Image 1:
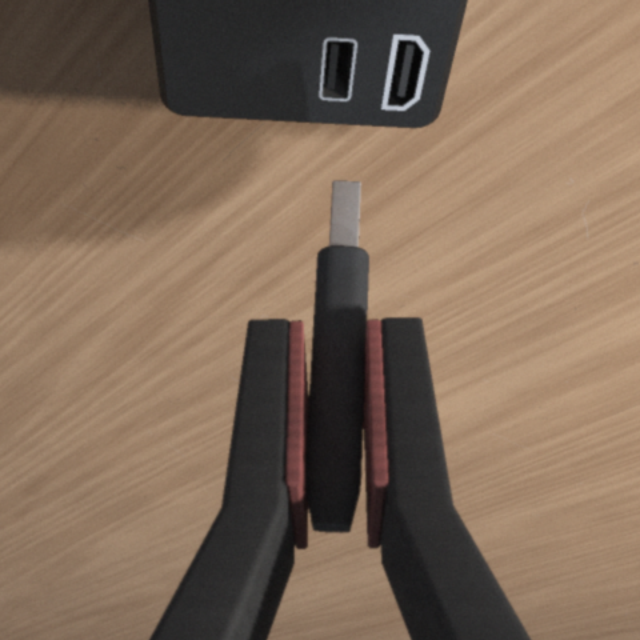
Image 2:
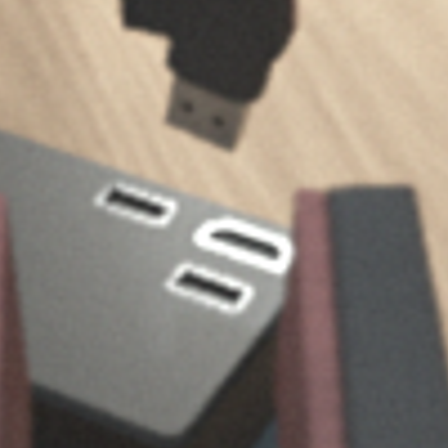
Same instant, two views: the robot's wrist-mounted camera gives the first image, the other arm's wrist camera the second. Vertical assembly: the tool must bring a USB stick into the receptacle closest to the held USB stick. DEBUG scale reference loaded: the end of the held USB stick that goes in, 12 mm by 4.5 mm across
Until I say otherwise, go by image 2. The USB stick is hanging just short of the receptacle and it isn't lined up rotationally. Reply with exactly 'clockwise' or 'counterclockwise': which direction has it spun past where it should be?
counterclockwise
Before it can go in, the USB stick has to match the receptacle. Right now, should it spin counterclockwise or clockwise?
clockwise
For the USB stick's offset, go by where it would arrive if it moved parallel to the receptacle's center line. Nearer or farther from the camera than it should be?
farther
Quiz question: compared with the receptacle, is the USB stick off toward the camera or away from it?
Away from it
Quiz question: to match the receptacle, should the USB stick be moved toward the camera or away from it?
Toward it
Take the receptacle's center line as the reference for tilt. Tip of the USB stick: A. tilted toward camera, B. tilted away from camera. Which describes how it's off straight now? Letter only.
B
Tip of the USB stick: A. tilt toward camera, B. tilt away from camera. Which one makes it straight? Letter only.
A
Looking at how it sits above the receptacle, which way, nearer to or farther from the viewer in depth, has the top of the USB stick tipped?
Toward the viewer
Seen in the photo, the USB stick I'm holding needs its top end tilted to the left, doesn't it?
Yes
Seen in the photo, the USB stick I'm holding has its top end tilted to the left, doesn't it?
No
